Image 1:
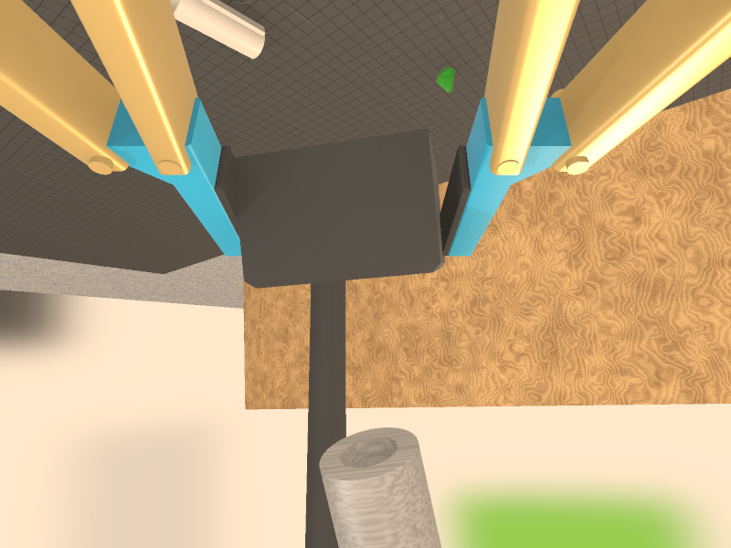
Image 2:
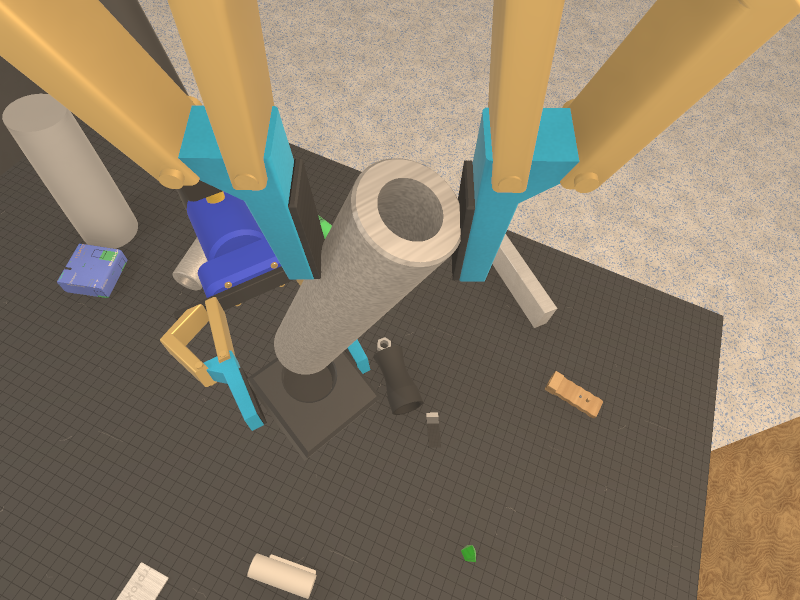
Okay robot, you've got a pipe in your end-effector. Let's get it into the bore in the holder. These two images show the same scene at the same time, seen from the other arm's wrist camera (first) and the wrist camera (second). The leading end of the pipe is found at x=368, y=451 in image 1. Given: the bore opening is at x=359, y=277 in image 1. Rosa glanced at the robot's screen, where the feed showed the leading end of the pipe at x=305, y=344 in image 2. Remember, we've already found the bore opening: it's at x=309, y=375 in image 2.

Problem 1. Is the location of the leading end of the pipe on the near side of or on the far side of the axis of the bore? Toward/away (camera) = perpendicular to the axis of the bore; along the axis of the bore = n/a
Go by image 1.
near side

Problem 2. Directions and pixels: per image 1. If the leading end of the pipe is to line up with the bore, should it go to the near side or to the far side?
far side

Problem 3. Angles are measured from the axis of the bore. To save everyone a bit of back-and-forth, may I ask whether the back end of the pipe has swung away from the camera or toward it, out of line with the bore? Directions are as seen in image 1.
Away

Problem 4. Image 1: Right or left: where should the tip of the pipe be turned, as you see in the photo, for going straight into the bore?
right

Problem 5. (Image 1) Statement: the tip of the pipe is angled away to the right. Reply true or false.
false

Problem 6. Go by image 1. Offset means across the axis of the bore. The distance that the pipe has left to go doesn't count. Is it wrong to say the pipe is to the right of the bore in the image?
Yes
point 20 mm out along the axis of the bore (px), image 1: x=365, y=343
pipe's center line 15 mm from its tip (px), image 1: x=379, y=499
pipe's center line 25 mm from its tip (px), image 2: x=316, y=330
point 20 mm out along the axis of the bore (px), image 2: x=311, y=367
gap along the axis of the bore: 50.5 mm
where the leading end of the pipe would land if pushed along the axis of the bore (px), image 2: x=301, y=366
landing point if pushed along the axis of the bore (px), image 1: x=352, y=279
